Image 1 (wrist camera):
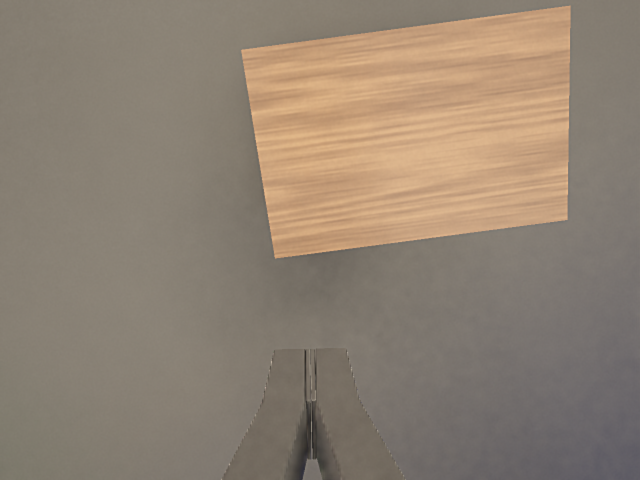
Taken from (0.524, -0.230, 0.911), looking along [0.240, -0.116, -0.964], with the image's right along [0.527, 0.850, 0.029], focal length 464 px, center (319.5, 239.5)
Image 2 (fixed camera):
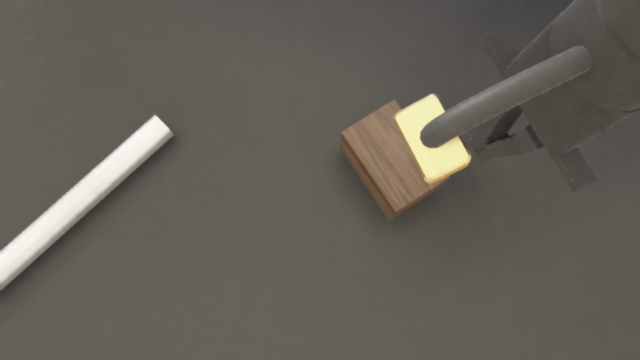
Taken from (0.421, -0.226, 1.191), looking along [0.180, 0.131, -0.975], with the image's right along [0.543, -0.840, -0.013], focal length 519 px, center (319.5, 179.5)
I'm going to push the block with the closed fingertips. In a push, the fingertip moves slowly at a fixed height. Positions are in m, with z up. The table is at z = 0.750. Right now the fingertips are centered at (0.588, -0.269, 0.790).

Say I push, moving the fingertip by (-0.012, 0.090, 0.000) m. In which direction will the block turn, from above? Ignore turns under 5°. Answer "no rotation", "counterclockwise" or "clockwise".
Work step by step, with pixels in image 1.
The push goes from (310, 377) to (573, 181).
In image 1, it goes mostly right.
The center of mass is at (396, 135). Projected to the push's height, it's at (409, 138).
The push's line passes below the center of mass.
Pushing right, below the center of mass, turns it counterclockwise.
Answer: counterclockwise

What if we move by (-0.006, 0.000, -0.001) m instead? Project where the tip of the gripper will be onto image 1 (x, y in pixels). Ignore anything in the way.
(299, 359)

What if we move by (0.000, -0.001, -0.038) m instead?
(307, 322)

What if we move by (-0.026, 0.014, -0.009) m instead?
(303, 274)

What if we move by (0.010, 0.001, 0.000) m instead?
(331, 400)

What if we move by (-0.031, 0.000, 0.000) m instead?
(250, 294)

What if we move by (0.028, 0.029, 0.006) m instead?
(448, 413)

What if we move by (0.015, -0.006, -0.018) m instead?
(318, 390)
